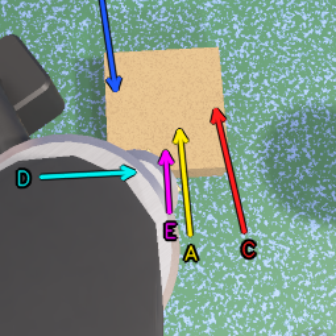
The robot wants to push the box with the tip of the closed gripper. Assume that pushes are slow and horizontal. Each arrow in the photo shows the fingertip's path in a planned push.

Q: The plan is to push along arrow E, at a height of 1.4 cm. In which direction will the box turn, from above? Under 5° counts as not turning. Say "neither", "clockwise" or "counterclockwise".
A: neither
